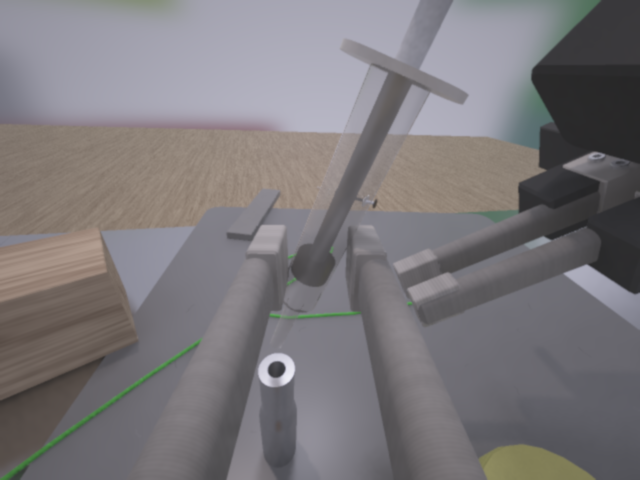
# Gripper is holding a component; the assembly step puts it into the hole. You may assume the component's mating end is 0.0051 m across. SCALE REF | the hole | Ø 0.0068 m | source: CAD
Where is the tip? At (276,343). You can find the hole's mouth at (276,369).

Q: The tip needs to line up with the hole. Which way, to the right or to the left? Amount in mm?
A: 0.3 mm left
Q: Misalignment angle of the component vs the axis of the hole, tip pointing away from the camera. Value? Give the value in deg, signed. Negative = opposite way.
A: 6
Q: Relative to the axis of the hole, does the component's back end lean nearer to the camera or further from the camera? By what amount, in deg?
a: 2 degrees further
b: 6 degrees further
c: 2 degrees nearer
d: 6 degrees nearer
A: d
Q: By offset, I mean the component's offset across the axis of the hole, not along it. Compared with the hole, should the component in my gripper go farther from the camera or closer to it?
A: It should go closer to the camera.
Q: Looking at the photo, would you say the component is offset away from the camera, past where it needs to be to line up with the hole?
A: Yes
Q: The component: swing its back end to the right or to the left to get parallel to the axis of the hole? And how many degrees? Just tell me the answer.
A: 16 degrees left
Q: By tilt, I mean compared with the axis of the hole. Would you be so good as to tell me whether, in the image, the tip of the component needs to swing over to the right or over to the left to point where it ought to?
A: It needs to swing 16° over to the right.
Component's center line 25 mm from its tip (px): (298,295)
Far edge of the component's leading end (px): (276,337)
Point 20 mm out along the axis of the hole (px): (275,332)
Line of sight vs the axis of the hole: 33 degrees
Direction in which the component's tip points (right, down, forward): [-0.35, 0.77, 0.53]
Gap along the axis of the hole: 13.2 mm
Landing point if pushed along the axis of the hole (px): (277,366)
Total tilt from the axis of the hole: 17 degrees
